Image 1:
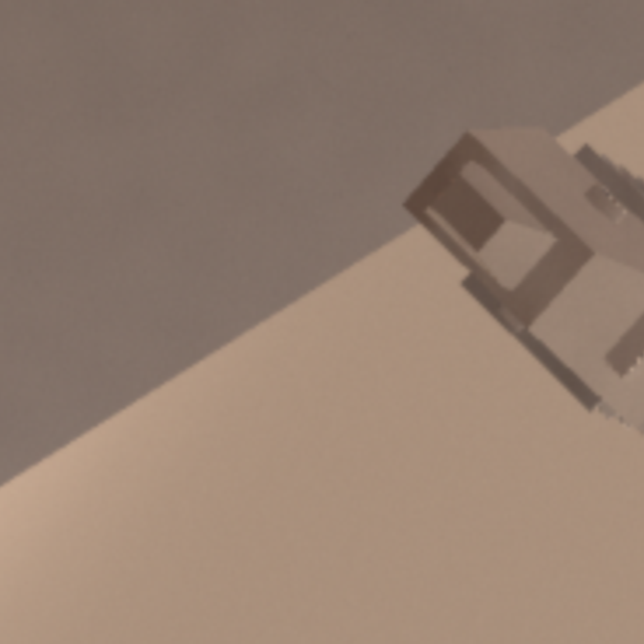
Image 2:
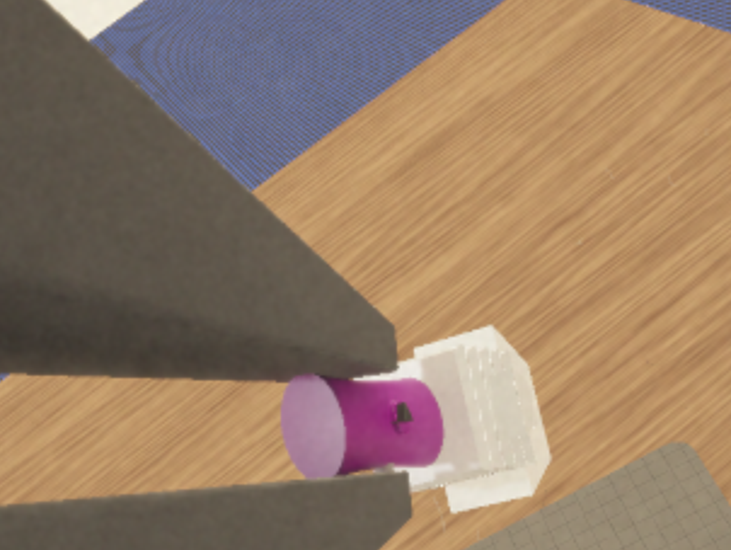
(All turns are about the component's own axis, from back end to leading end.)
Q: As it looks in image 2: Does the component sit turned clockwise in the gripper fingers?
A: No
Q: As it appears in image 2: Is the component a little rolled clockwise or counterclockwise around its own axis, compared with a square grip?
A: Counterclockwise
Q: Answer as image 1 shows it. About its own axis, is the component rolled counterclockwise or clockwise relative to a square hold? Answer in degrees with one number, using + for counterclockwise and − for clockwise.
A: -7.5
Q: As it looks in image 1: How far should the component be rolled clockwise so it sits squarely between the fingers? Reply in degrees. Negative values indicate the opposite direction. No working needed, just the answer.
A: -7.5
